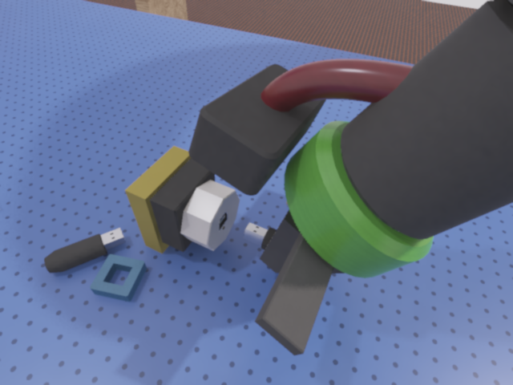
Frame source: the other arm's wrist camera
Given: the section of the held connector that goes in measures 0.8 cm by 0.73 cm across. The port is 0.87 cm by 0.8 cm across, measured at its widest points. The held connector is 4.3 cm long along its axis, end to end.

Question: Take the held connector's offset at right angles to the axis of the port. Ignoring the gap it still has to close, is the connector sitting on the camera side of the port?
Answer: No
